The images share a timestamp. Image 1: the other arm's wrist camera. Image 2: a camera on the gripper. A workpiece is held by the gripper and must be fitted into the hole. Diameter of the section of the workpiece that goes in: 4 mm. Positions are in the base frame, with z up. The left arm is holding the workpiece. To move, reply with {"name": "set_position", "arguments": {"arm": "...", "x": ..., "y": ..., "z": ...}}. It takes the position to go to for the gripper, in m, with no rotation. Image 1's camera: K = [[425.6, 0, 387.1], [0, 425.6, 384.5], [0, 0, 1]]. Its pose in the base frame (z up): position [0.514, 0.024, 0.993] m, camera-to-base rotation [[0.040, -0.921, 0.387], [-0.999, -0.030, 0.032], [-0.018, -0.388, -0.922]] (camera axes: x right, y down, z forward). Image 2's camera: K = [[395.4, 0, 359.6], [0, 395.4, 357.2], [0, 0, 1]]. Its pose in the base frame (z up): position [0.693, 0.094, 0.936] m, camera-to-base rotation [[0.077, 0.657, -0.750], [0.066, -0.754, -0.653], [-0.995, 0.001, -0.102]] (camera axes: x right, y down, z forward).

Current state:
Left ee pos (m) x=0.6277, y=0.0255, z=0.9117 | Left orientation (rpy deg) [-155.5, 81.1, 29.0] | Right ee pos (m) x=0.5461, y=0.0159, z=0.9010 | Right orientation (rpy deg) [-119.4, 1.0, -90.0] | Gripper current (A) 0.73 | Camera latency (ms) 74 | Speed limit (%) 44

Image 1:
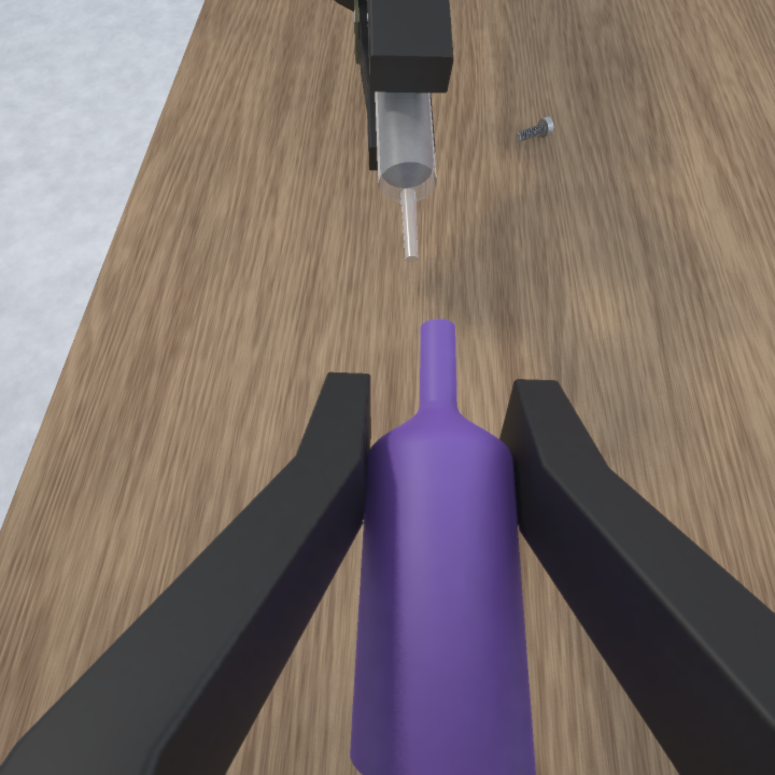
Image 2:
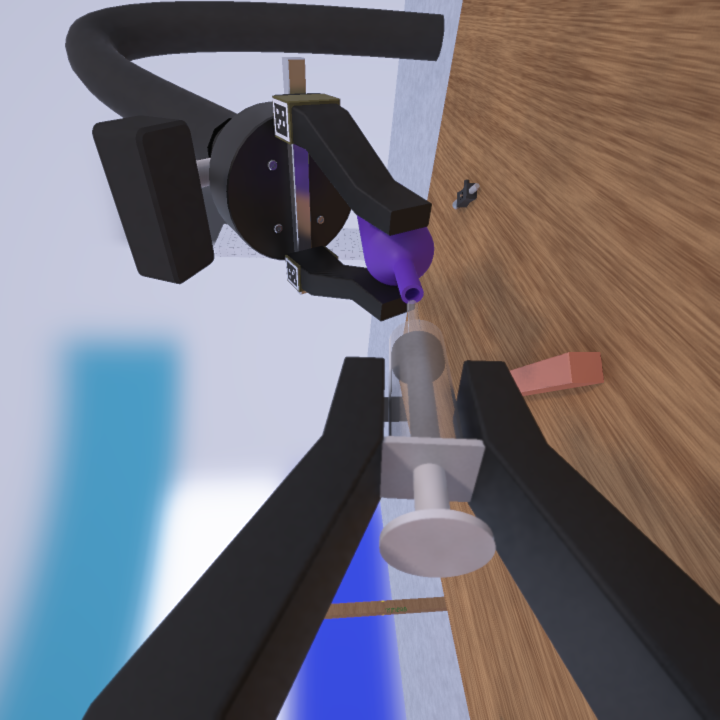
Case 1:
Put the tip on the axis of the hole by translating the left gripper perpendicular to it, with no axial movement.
{"name": "set_position", "arguments": {"arm": "left", "x": 0.6277, "y": 0.0186, "z": 0.9075}}

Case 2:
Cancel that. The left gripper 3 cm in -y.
{"name": "set_position", "arguments": {"arm": "left", "x": 0.6277, "y": -0.0045, "z": 0.9117}}

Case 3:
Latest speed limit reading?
44%
